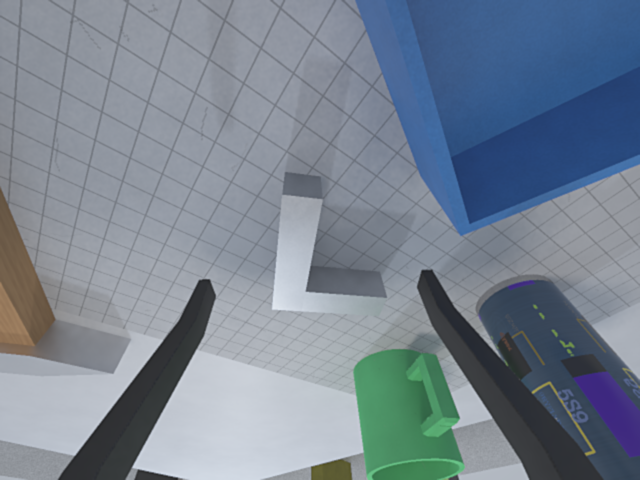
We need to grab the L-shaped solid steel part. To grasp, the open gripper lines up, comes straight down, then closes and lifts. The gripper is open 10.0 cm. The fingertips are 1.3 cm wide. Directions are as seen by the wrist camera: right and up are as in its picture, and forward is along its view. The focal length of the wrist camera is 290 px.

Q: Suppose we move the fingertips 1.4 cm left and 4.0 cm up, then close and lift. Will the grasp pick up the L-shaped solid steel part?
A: Yes

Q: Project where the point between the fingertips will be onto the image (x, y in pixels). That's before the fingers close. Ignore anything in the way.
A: [288, 200]
